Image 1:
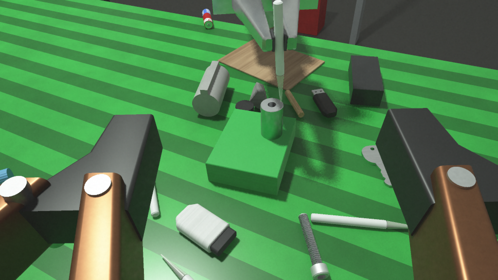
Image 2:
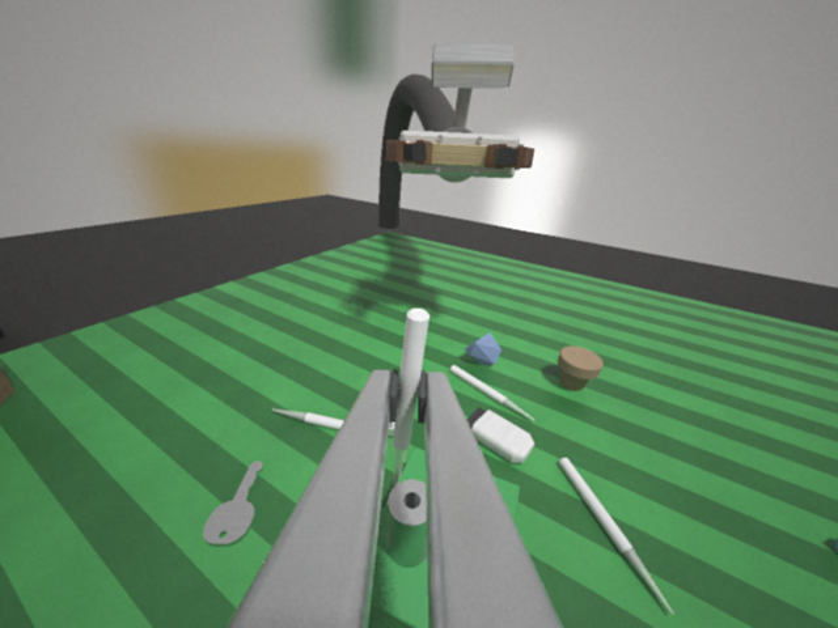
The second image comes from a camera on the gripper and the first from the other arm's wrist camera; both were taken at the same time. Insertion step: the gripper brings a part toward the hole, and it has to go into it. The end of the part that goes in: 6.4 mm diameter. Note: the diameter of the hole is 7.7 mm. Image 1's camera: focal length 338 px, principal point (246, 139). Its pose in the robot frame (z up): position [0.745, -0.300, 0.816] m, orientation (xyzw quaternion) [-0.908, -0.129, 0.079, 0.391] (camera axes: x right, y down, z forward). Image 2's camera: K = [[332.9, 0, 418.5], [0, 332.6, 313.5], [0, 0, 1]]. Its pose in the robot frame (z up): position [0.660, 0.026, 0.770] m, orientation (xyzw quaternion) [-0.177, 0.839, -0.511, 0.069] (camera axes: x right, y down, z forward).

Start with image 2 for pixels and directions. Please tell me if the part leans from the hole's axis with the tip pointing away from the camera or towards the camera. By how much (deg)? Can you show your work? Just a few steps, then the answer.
If it were straight, the part would be seen about 34° from end-on
It's seen about 33° from end-on
Its top leans 34 - 33 = 1° towards the camera, so its tip points away from the camera
Answer: 1° away
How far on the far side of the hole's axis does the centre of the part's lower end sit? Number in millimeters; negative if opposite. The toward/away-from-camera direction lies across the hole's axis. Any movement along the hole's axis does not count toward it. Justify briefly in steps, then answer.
Image 2: tip at (395, 487), hole at (412, 500)
Image 1: tip at (281, 101), hole at (271, 104)
Let g be the gap along the axis, d the offset away from image 2's camera, and s the offset to the right in image 2
s ≈ -7.8 mm
In image 2 it looks 4.2 mm out along the axis: 0.54 g + 0.84 d + 0.04 s = 4.2
In image 1 it looks 2.6 mm out along the axis: 0.8 g - 0.6 d - 0.07 s = 2.6
Solving: g = 4.5 mm, d = 2.5 mm
Answer: 2.5
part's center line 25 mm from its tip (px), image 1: (280, 77)
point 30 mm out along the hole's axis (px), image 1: (272, 76)
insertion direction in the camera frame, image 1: [0.04, 0.73, 0.68]
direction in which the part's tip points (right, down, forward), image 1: [0.10, 0.74, 0.67]
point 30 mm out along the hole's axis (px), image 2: (416, 453)
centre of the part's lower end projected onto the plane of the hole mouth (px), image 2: (394, 493)
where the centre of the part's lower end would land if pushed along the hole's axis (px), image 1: (280, 105)
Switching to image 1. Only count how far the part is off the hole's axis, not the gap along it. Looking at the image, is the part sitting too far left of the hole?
No
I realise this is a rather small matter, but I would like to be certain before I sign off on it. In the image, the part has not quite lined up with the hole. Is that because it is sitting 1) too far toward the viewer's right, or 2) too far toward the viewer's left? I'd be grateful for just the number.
1
